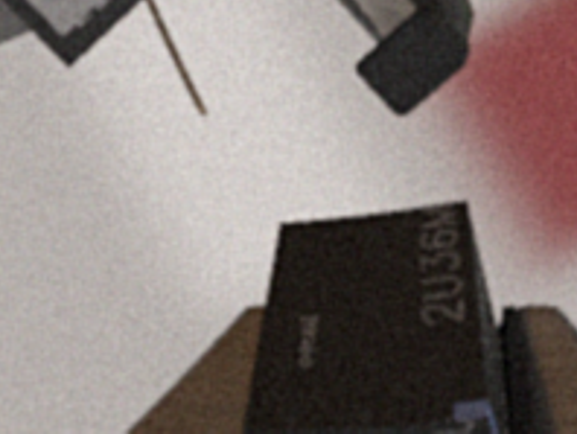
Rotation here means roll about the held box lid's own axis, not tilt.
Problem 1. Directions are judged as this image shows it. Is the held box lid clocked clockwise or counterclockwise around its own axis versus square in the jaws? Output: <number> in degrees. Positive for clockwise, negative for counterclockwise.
-11
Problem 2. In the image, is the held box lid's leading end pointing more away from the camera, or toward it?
away
